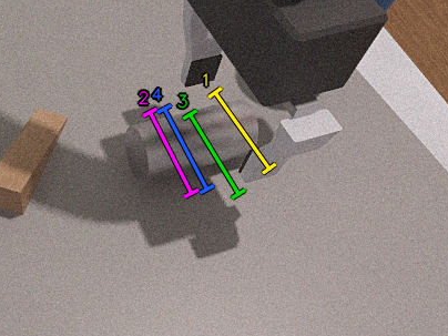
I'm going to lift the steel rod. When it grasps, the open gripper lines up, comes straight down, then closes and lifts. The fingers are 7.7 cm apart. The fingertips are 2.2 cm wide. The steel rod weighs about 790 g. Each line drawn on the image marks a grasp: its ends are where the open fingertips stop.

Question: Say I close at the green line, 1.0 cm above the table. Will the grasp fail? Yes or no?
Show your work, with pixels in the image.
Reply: Open fingertips: (190, 114) and (238, 193)
Way in: clear.
The fingers overlap it by 3.0 cm from their tips.
Width at the pads: 3.9 cm
Once gripped, the pads press on it head-on.
Weight: about 790 g
Center of mass: (189, 140), 1.8 cm horizontally from the middle of where it's gripped
The pads can hold that.
Answer: No
